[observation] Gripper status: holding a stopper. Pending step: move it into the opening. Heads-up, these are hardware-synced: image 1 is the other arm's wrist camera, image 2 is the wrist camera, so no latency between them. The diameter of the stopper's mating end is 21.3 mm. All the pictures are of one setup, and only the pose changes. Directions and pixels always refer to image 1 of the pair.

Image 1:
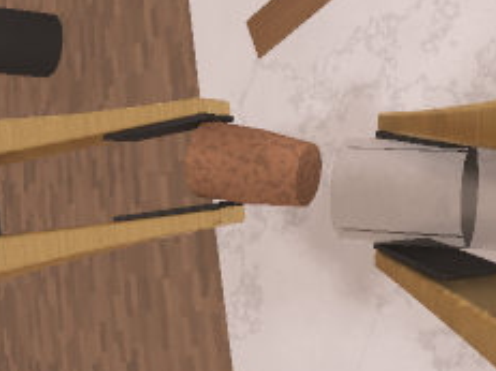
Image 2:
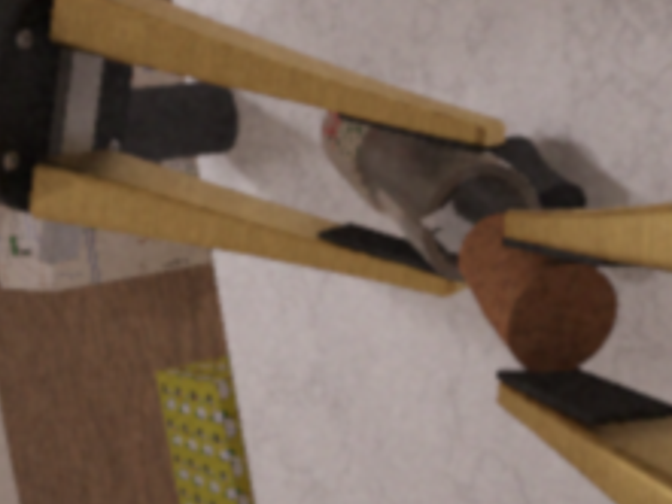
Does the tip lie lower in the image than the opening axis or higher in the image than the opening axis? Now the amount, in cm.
Higher, 0.30 cm
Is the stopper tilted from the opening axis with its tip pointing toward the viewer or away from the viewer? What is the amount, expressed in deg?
Toward, 2°
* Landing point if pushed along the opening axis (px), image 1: (347, 177)
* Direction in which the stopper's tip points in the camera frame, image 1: [0.87, 0.09, -0.49]
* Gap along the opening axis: 1.07 cm

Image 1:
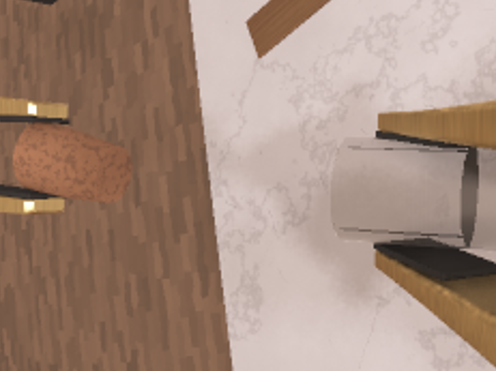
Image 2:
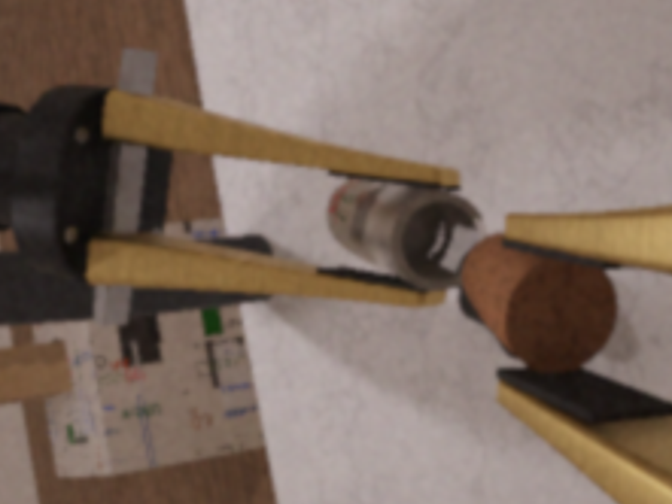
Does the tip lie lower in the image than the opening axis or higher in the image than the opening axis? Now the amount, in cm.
Lower, 0.08 cm
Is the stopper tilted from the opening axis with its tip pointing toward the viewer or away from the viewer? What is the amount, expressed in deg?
Toward, 2°
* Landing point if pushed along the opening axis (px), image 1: (340, 191)
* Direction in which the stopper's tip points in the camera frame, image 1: [0.86, 0.12, -0.49]
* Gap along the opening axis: 7.02 cm

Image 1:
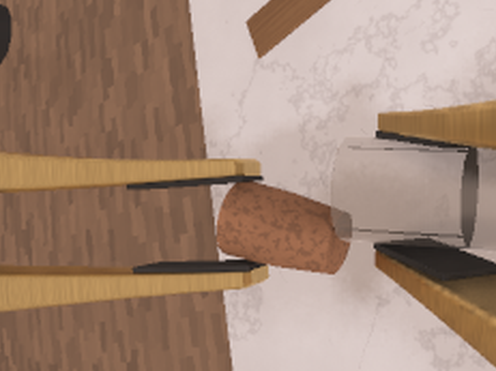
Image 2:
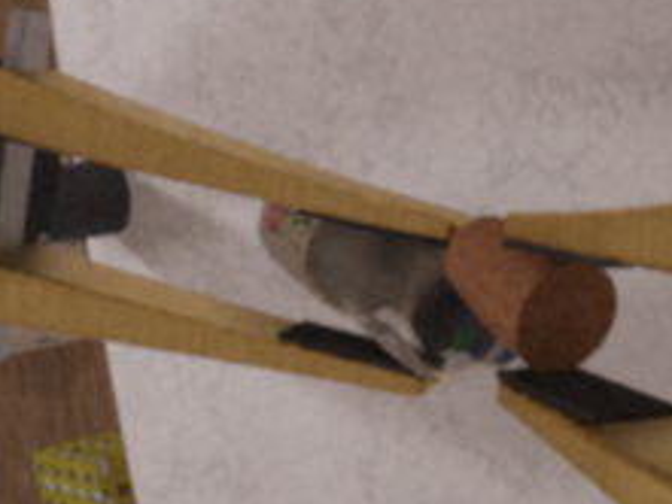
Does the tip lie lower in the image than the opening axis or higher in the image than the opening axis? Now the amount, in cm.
Lower, 1.49 cm
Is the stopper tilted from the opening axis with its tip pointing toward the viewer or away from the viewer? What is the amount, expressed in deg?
Toward, 3°
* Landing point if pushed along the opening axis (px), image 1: (346, 244)
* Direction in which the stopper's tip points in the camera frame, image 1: [0.85, 0.14, -0.51]
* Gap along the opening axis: 0.20 cm

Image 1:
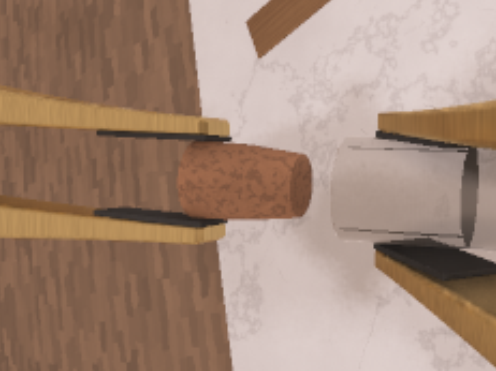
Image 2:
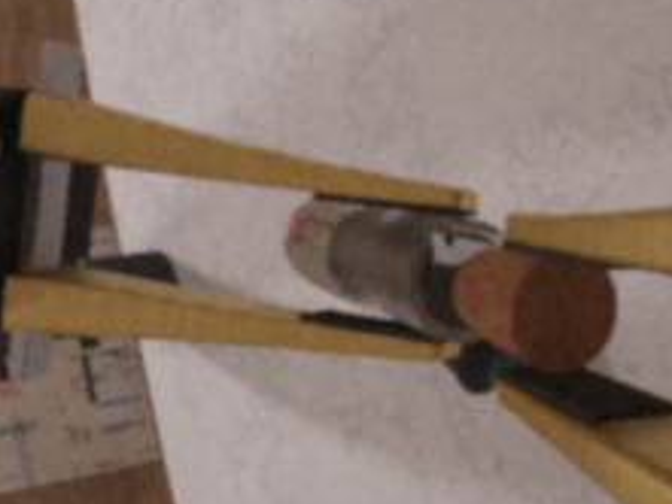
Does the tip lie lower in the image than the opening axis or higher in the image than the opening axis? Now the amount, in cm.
0.00 cm
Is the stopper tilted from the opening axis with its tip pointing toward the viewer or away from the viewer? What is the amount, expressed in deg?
0°
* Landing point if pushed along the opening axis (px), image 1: (346, 188)
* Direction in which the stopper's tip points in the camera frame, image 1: [0.90, 0.00, -0.44]
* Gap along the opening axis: 1.27 cm

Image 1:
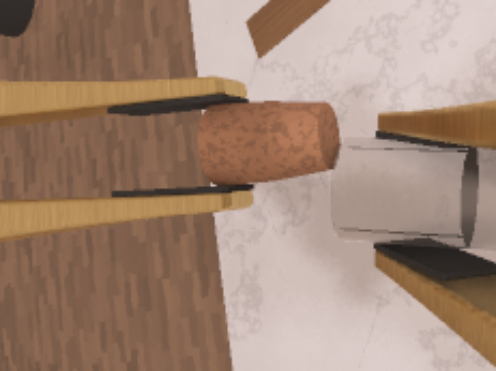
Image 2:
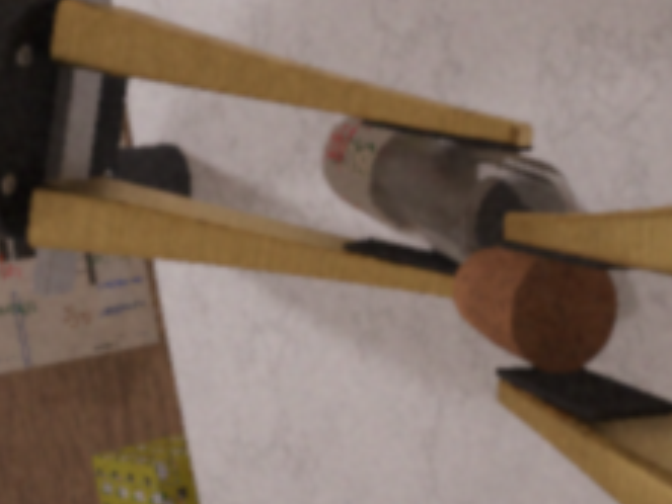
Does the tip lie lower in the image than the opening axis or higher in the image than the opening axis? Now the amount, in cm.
Higher, 1.35 cm
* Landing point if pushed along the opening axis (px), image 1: (340, 136)
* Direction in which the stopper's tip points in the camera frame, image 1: [0.90, -0.12, -0.43]
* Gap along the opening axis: 0.30 cm

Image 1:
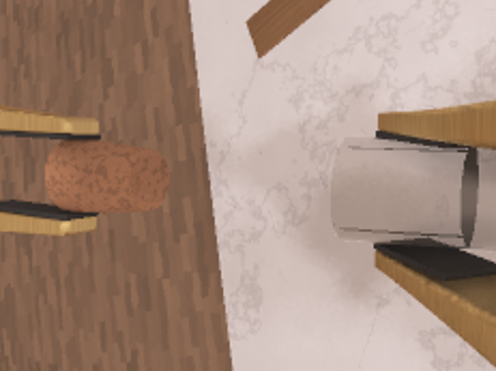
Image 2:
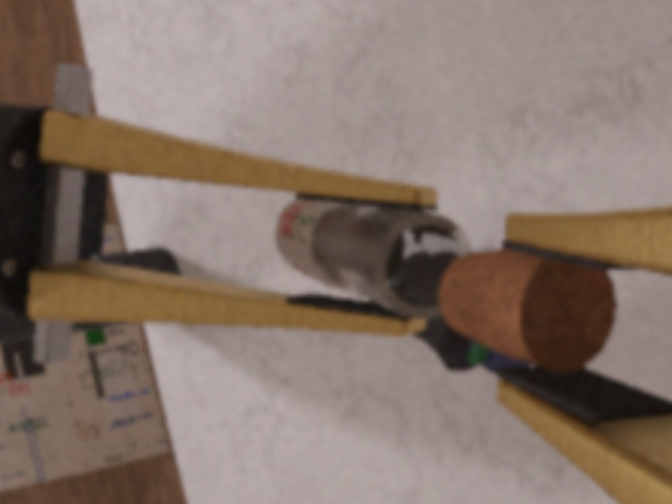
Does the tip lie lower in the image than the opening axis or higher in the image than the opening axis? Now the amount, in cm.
Lower, 0.15 cm
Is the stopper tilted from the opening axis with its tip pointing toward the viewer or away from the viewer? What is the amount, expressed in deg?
Toward, 9°
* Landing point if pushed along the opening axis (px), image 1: (333, 193)
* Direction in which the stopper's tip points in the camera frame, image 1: [0.82, -0.04, -0.57]
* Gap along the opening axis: 5.43 cm
